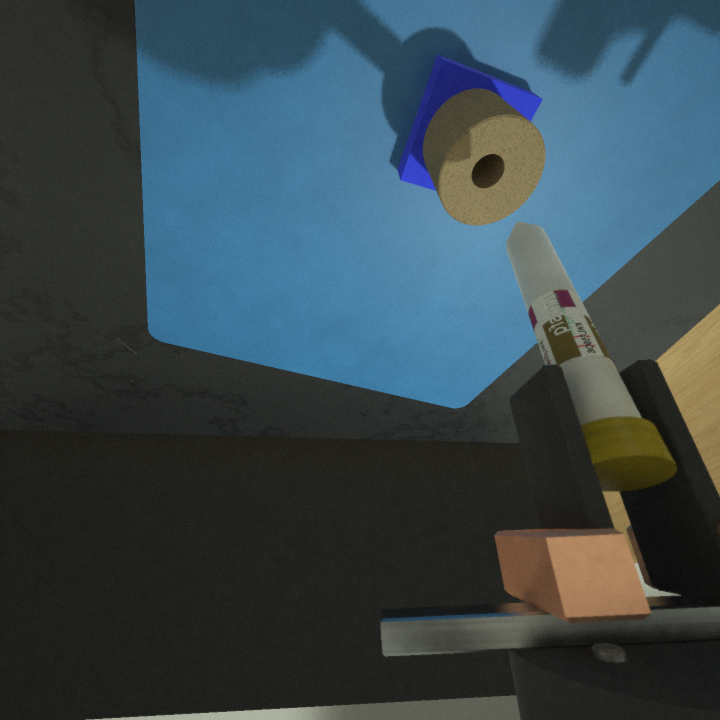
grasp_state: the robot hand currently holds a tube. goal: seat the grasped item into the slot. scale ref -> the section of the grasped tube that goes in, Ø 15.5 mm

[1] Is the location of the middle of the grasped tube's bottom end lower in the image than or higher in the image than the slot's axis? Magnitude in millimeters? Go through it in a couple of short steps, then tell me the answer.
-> Leading end at (518, 225), slot at (487, 171)
Gap along the axis ≈ 43.5 mm
Pushed straight in, it lands at (490, 184)
Its miss has a component of 13.7 px down in the image
Scale that way ≈ 2.12 px/mm
Offset = 13.7 / 2.12 = 6.5 mm
So: Lower, 6.5 mm
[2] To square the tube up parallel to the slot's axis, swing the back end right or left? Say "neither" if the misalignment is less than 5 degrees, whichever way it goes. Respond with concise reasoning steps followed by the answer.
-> Leading end at (518, 225)
50 mm back along its center line: (548, 296)
If it were straight, that would be at (567, 297)
The difference has a component of 18.7 px left
At about 2.87 px/mm, that's 18.7 / 2.87 = 6.5 mm
Its back end leans asin(6.5 / 50) = 7° that way, so its leading end points right
So: Right
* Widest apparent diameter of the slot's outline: 38 px
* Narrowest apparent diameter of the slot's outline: 28 px
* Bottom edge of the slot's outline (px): (483, 188)
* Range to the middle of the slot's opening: 21.1 cm
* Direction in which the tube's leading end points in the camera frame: [0.10, -0.74, 0.66]
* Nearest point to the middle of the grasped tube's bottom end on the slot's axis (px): (516, 211)
